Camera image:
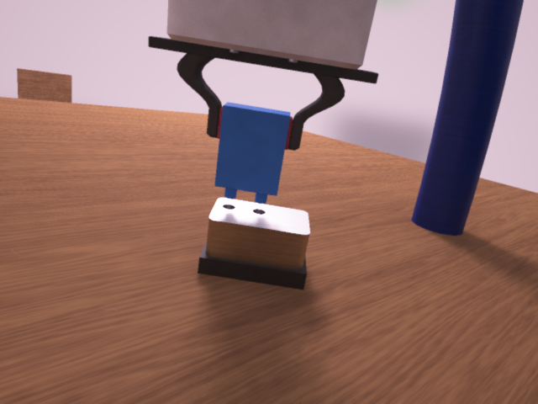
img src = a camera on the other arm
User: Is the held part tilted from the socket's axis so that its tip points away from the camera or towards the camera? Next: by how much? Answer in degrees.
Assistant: 0°
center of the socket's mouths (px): (244, 209)
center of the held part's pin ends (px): (245, 199)
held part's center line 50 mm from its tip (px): (255, 128)
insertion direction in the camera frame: [-0.15, 0.92, 0.37]
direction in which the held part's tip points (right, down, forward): [-0.15, 0.92, 0.37]
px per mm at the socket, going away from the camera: 0.6
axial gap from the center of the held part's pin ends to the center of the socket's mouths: 7.2 mm
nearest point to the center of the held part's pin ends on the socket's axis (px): (245, 199)
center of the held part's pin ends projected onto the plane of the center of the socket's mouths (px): (244, 209)
